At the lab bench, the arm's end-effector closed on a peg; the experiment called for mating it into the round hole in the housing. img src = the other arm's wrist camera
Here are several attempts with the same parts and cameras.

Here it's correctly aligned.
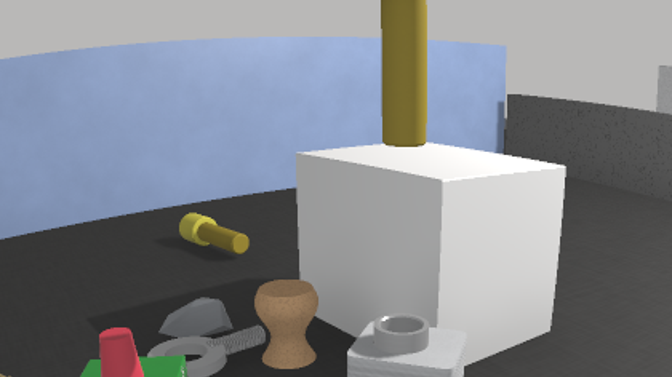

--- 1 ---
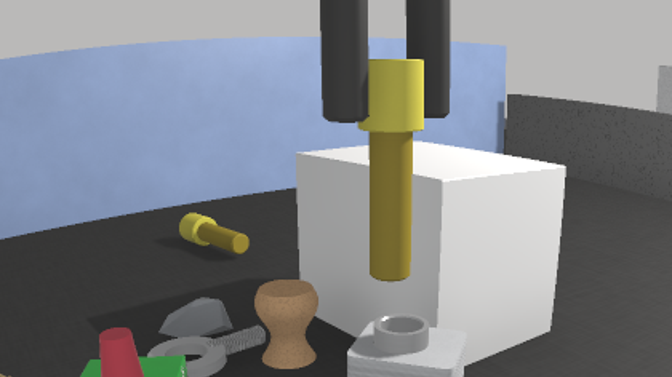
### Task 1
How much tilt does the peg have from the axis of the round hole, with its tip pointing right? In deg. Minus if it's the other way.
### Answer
0
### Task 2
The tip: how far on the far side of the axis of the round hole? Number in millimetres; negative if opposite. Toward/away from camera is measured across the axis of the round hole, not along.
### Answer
4.6
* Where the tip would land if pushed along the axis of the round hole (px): (389, 318)

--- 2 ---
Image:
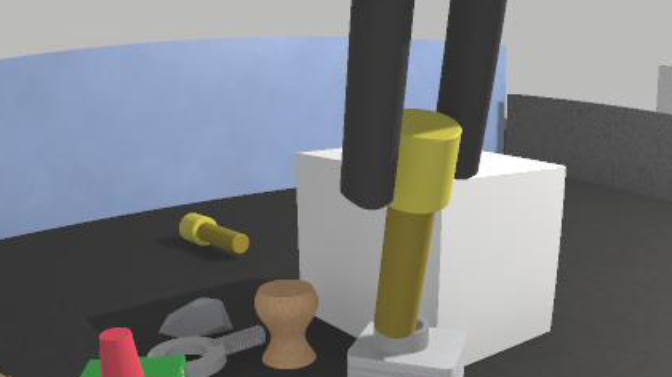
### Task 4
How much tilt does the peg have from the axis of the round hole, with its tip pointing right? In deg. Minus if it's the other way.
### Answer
-5
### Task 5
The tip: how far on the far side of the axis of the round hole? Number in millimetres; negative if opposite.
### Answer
-8.4
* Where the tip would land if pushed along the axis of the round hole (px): (394, 332)

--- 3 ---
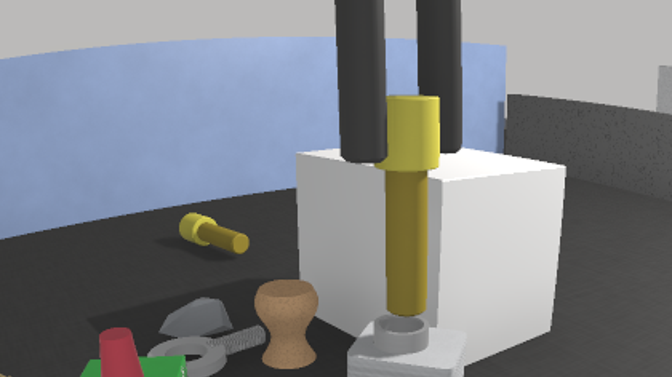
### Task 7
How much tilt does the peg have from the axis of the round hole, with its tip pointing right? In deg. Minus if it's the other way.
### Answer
1
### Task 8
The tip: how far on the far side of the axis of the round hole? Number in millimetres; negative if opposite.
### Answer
3.4
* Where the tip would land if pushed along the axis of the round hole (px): (405, 320)

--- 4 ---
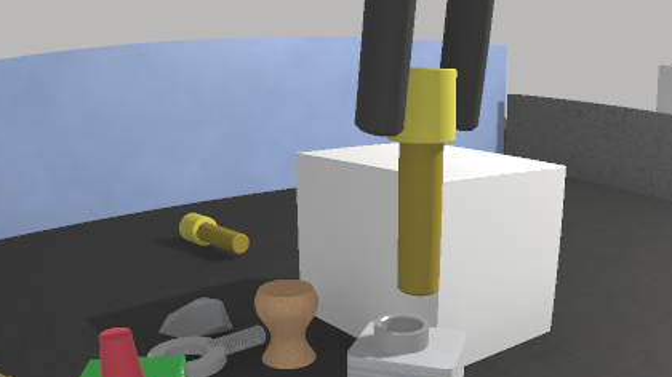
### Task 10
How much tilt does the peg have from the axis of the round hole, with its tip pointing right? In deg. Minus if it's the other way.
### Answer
0
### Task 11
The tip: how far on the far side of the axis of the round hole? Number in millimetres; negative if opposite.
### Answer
-1.8
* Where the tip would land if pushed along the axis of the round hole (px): (416, 326)

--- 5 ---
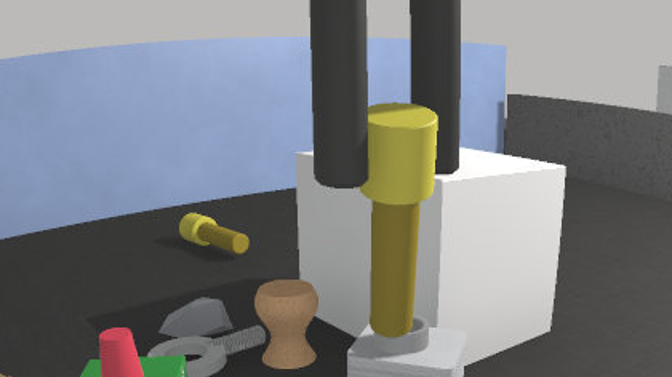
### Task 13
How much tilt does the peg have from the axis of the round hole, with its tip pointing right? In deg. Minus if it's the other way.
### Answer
-1
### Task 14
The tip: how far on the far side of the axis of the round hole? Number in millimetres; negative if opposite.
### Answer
-10.3
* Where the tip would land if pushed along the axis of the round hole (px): (390, 334)

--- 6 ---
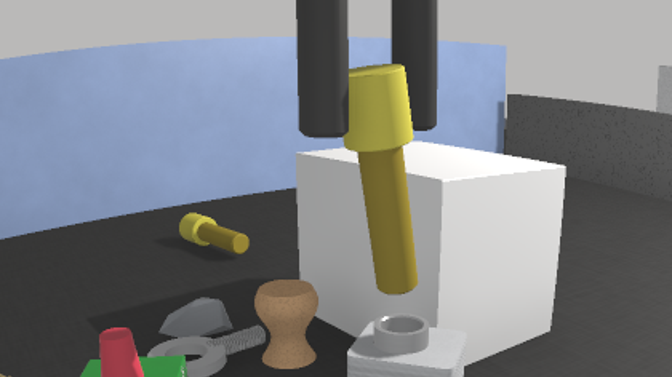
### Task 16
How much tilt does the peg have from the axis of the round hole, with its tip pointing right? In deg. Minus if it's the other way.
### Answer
7
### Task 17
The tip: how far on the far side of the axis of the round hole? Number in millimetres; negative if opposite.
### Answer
-0.2
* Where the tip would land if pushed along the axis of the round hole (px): (396, 323)

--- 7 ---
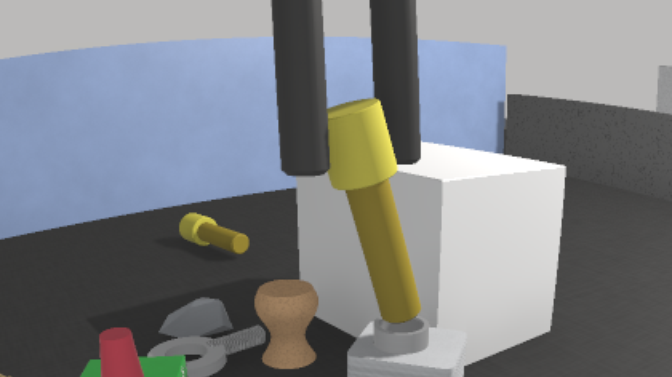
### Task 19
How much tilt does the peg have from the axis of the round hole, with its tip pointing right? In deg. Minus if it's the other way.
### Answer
14
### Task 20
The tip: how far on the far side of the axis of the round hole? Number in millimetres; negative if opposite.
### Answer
0.1
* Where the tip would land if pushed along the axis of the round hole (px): (401, 323)
